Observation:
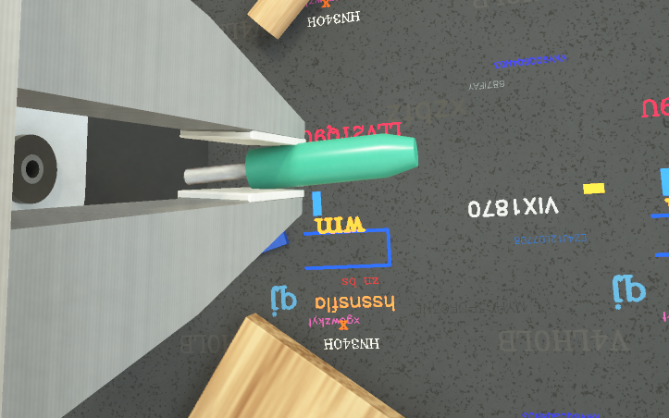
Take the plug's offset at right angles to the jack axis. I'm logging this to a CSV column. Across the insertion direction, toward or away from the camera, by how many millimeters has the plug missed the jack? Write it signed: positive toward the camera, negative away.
-1.2
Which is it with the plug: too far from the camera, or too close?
Too far from the camera, 1.2 mm.
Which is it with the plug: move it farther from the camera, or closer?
Move it closer to the camera, 1.2 mm.
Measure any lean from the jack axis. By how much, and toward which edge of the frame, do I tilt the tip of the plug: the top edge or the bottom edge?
5° toward the top edge
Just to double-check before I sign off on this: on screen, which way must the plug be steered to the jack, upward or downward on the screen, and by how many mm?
Upward, 2.5 mm
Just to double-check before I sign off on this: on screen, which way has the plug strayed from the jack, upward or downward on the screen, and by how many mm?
Downward, 2.5 mm
